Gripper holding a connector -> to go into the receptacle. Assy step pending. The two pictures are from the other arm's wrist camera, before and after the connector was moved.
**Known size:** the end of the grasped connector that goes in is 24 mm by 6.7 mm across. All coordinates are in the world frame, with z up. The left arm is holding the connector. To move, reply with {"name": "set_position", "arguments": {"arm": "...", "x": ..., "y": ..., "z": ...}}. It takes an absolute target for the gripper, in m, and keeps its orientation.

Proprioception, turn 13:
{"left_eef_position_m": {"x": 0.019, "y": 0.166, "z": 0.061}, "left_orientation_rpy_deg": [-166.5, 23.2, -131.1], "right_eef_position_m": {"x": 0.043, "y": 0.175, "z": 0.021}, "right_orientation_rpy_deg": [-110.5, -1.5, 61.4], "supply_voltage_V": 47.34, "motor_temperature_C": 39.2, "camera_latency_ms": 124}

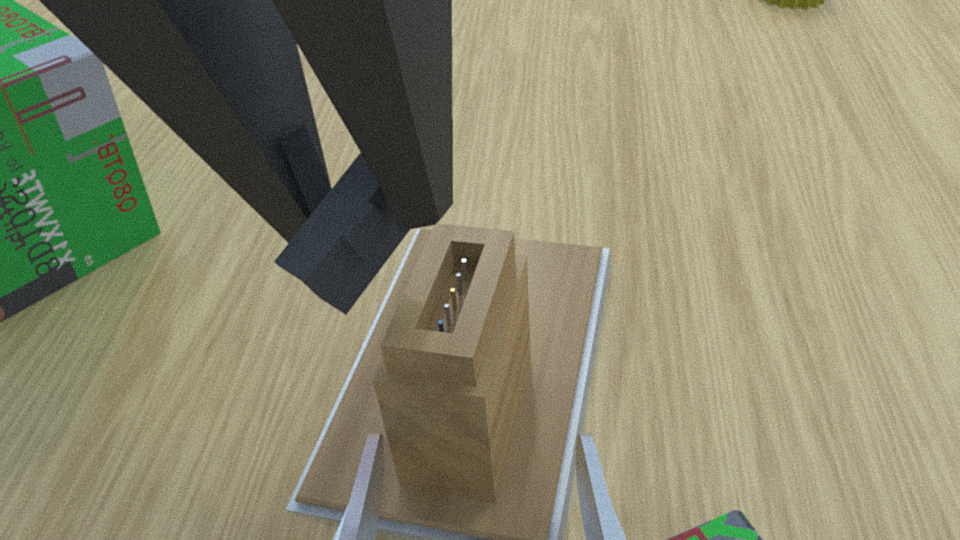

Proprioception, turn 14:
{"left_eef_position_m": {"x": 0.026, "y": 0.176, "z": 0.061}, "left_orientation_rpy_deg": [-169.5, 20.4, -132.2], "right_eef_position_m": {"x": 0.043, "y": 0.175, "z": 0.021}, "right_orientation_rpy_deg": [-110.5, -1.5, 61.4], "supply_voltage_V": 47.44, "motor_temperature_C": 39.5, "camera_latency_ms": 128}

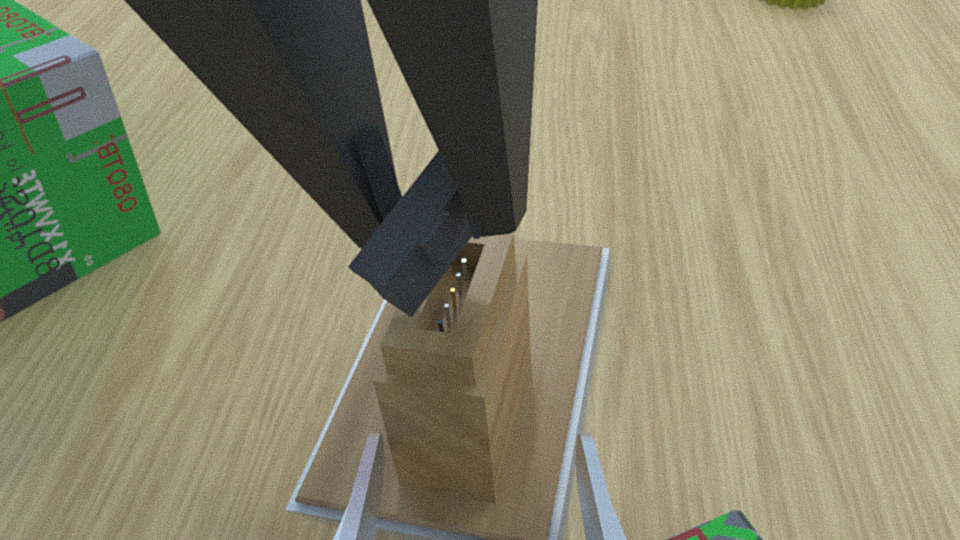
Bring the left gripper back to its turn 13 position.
{"name": "set_position", "arguments": {"arm": "left", "x": 0.019, "y": 0.166, "z": 0.061}}

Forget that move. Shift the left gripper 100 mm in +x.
{"name": "set_position", "arguments": {"arm": "left", "x": 0.126, "y": 0.176, "z": 0.061}}
